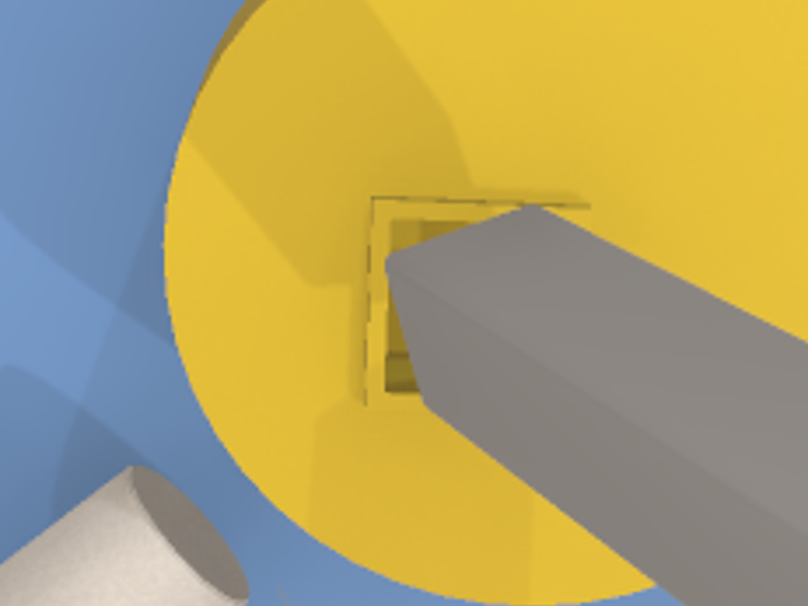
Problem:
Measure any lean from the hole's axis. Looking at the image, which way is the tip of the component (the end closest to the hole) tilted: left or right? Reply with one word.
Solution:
left

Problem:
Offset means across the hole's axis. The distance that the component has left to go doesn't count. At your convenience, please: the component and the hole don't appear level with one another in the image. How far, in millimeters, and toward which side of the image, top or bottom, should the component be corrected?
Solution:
Toward the bottom, 3.2 mm

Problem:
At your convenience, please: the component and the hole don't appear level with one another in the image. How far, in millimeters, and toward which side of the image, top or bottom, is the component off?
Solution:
Toward the top, 3.2 mm

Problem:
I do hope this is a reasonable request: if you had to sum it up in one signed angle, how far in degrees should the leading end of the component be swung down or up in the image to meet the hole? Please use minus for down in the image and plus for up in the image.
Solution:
-2°

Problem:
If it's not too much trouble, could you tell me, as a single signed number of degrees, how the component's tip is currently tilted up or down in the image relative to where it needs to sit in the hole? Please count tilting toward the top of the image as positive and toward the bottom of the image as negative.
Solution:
+2°

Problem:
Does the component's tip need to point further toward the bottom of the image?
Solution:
Yes

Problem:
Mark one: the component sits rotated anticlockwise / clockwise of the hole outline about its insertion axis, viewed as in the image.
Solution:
anticlockwise

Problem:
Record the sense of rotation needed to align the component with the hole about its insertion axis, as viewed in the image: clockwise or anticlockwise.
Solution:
clockwise
